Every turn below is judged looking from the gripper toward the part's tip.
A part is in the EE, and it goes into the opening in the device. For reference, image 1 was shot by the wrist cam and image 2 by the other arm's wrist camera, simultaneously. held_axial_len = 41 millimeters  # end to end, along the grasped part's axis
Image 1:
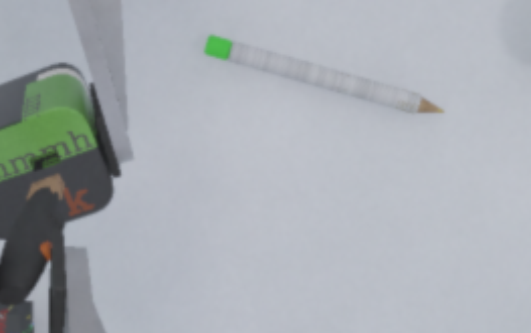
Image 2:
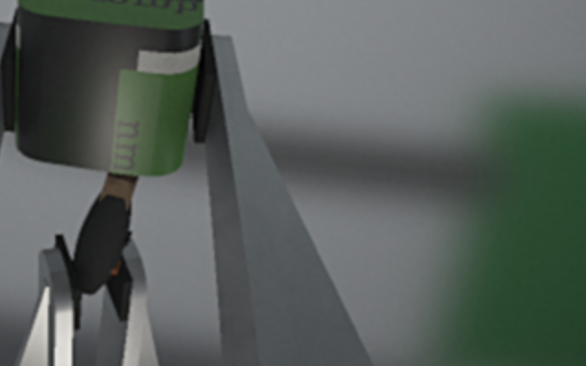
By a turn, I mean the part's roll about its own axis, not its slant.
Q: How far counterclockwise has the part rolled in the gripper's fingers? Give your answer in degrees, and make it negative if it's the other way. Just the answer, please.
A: 30
